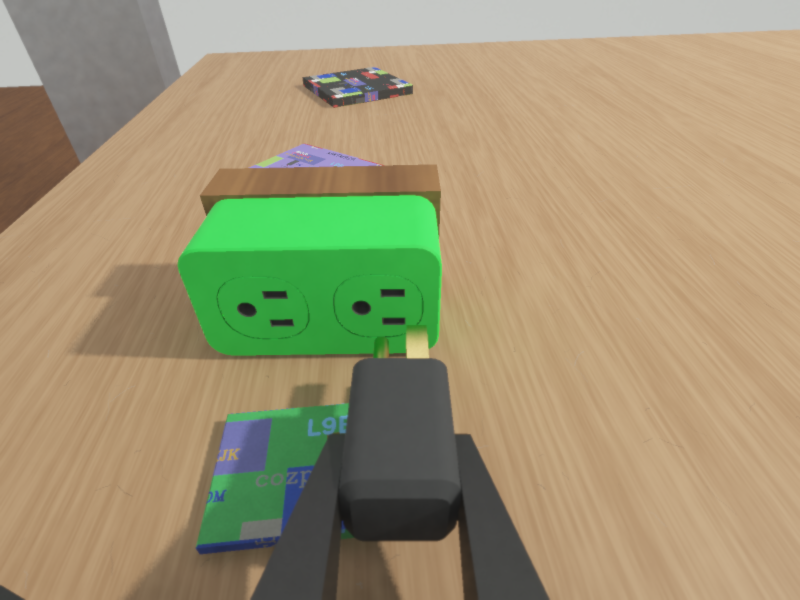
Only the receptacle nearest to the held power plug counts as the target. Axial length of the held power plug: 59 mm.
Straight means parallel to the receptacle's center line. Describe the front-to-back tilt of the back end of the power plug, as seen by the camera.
Leaning toward the camera
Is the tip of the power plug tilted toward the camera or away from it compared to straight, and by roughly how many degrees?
Away from the camera, 2°
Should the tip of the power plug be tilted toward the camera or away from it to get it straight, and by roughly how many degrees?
Toward the camera, 2°
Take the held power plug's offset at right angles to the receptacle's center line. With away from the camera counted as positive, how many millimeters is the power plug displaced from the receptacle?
1.1 mm
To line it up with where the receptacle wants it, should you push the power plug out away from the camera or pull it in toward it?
Pull in
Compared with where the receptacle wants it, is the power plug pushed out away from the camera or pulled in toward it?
Pushed out
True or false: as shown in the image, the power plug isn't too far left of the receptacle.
True
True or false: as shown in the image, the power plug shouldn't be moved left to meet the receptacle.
False
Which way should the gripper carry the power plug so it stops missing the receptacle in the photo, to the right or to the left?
It should carry it to the left.
